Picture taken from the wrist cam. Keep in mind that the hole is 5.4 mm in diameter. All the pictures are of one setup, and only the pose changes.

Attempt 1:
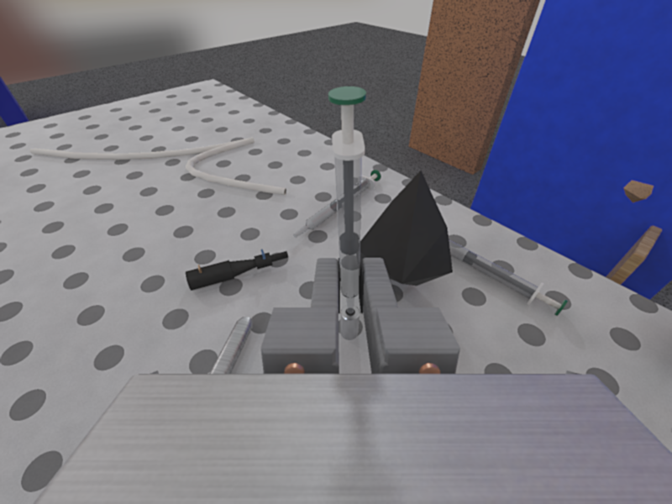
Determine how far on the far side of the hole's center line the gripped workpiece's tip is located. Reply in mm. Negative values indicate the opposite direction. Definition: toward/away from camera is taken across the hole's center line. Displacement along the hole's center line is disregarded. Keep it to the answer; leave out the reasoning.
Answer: -1.5

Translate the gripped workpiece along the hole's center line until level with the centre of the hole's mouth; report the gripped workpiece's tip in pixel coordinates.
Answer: (350, 314)

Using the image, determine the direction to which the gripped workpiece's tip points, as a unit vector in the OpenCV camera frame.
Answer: [0.04, 0.71, 0.70]

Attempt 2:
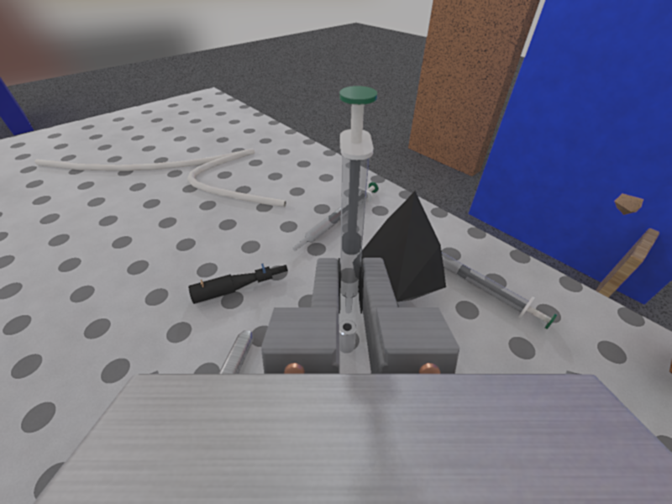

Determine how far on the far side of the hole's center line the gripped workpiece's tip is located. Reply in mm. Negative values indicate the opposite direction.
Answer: 0.2

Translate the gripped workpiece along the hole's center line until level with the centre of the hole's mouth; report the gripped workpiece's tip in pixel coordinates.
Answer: (347, 326)

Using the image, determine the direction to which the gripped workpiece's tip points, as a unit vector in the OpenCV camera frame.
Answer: [0.00, 0.71, 0.70]

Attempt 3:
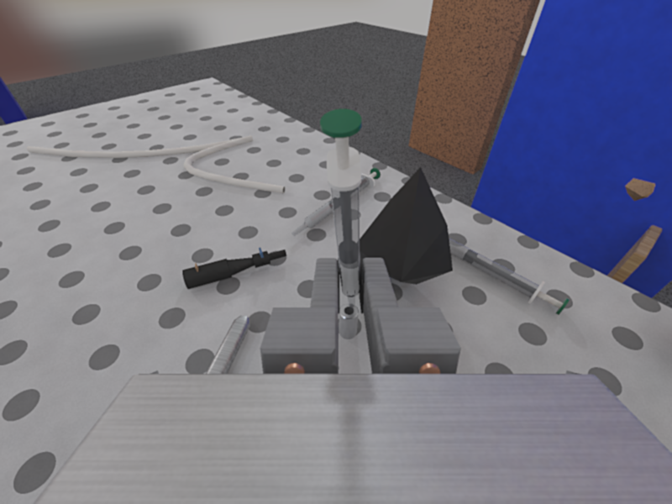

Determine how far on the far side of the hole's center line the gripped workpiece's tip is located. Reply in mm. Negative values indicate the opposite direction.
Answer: 3.8

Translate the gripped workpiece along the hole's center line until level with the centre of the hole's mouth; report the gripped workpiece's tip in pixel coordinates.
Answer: (351, 304)

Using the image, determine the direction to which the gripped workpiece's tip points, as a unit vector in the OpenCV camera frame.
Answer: [0.07, 0.58, 0.82]
